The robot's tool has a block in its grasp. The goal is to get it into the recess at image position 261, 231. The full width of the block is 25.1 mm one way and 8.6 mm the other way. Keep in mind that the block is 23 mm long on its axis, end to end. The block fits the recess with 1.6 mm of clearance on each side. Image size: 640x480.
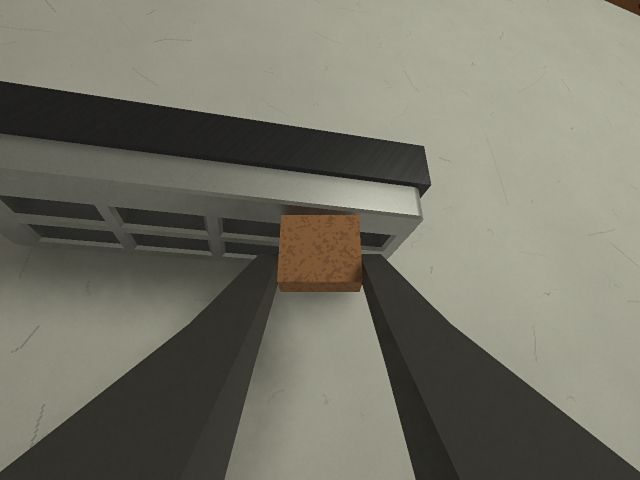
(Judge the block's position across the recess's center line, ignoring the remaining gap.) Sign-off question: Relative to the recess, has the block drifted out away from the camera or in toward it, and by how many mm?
In toward the camera, 13.4 mm
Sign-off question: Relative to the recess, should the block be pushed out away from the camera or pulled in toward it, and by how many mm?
Out away from the camera, 13.4 mm
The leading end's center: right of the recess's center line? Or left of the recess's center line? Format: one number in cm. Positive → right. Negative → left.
+2.01
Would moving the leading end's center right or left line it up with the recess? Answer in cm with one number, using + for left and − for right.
+2.01
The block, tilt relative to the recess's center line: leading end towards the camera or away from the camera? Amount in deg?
0.0°
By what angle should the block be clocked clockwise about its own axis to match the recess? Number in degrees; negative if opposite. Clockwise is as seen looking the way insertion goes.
+11.6
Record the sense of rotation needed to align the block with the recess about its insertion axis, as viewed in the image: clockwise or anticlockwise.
clockwise
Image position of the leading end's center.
(319, 221)
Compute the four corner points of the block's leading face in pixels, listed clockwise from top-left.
(281, 214), (358, 214), (356, 227), (283, 227)
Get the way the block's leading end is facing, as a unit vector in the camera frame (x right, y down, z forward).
[0.00, -0.89, 0.46]
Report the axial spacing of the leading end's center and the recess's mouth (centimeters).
0.24
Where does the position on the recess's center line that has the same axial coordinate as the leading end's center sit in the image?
(261, 237)
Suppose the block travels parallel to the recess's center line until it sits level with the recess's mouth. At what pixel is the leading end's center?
(319, 215)
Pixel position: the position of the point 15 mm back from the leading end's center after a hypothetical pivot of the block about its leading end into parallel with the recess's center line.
(319, 262)
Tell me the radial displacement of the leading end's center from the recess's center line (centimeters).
2.42
